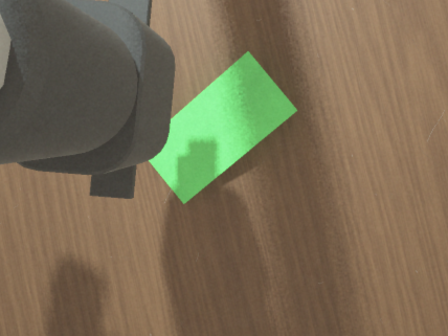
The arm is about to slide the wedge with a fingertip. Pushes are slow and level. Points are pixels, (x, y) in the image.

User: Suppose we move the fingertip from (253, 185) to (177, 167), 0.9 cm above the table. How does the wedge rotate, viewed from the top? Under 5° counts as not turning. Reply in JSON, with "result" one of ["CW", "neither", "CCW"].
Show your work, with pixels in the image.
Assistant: In the image, it goes mostly left.
The center of mass is at (231, 117).
The push's line passes below the center of mass.
Pushing left, below the center of mass, turns it clockwise.
Answer: {"result": "CW"}
